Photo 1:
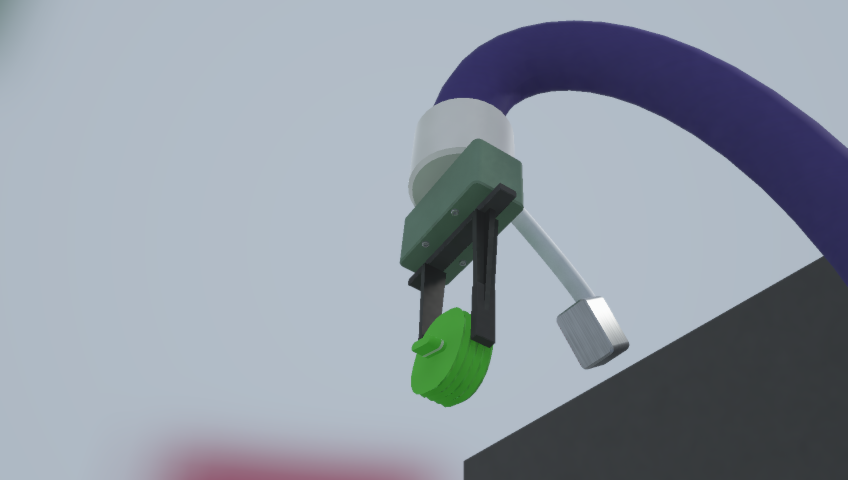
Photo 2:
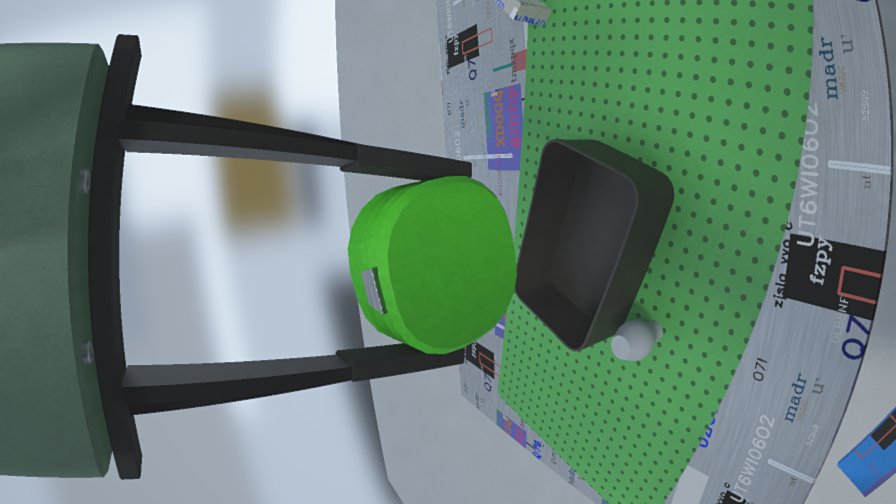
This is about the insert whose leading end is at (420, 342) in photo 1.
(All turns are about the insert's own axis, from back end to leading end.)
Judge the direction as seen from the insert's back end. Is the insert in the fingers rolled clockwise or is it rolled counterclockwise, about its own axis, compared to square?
counterclockwise
